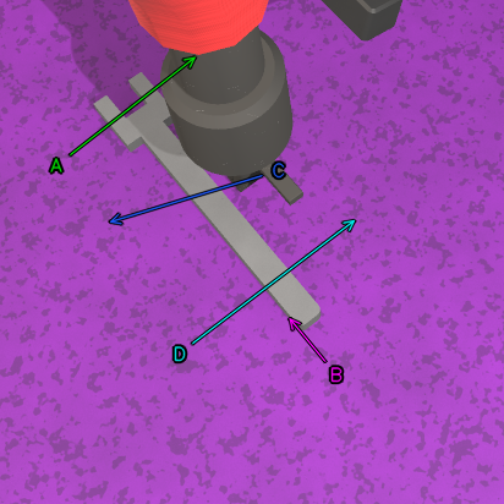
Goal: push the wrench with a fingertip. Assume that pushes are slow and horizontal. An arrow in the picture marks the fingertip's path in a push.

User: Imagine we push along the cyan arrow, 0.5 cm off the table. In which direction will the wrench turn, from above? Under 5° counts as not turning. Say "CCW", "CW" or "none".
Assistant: CCW
